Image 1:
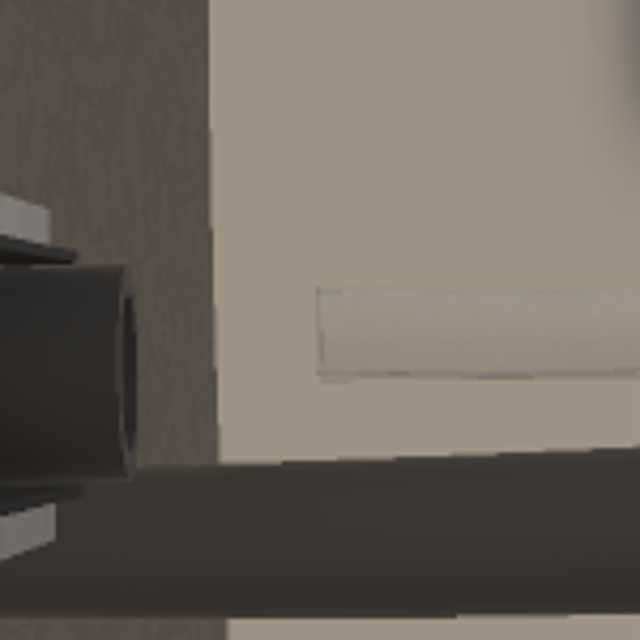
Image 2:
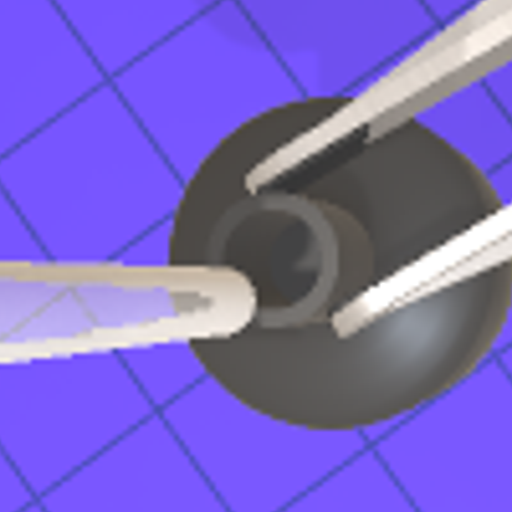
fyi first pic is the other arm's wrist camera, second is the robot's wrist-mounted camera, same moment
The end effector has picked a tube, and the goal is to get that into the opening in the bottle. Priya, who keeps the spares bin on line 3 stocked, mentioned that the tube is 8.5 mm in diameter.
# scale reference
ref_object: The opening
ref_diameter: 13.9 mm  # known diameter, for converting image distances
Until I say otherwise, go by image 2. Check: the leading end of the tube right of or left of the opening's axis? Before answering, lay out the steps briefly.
Tip at (222, 301), opening at (272, 259)
Gap along the axis ≈ 16.6 mm
Pushed straight in, it lands at (251, 300)
Its miss has a component of 20.2 px left
Scale that way ≈ 7.11 px/mm
Offset = 20.2 / 7.11 = 2.8 mm
So: left

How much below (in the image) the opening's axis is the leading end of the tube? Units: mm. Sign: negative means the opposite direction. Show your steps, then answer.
Tip at (222, 301), opening at (272, 259)
Gap along the axis ≈ 16.6 mm
Pushed straight in, it lands at (251, 300)
Its miss has a component of 40.4 px down in the image
Scale that way ≈ 7.29 px/mm
Offset = 40.4 / 7.29 = 5.5 mm
So: 5.5

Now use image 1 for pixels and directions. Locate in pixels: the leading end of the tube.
(319, 333)

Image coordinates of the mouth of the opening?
(129, 372)

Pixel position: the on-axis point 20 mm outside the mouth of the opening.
(361, 368)

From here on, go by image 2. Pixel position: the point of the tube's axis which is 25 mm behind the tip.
(168, 304)

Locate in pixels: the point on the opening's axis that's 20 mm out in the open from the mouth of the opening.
(237, 257)

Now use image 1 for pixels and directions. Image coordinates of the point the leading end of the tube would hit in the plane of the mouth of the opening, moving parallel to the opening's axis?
(134, 336)

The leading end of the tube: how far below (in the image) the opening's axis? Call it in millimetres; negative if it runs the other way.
-3.1

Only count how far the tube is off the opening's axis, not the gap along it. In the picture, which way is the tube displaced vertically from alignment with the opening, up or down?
Up
